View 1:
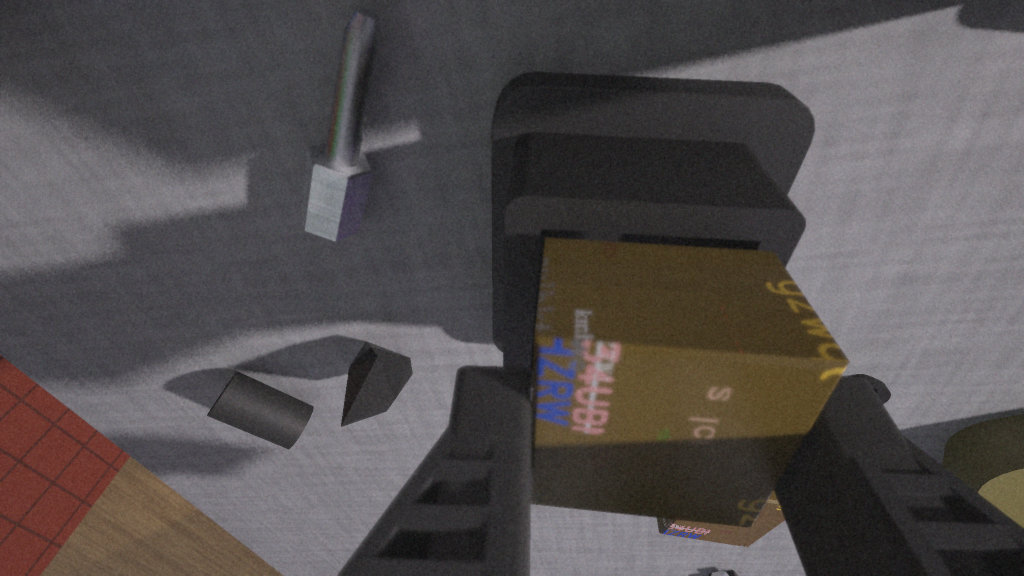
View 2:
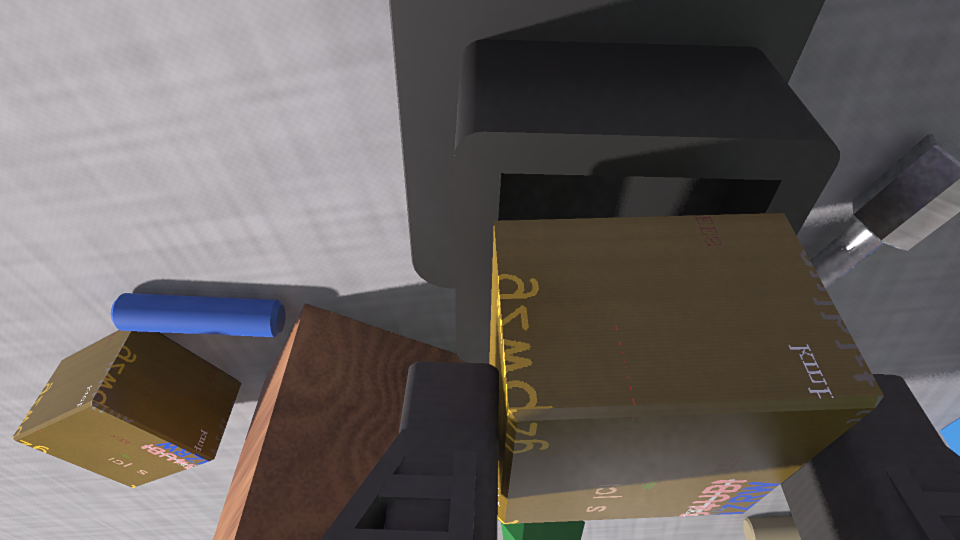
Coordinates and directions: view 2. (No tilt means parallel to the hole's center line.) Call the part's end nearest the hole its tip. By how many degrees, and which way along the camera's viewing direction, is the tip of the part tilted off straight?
6° toward the camera
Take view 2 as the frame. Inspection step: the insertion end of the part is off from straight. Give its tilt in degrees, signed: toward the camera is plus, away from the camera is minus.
6°
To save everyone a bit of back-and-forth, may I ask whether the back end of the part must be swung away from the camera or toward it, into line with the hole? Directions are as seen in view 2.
Toward
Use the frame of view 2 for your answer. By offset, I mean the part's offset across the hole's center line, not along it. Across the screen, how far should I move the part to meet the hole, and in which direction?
1.2 mm to the right
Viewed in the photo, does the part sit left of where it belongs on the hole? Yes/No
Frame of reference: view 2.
Yes
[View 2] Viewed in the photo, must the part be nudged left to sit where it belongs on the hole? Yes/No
No
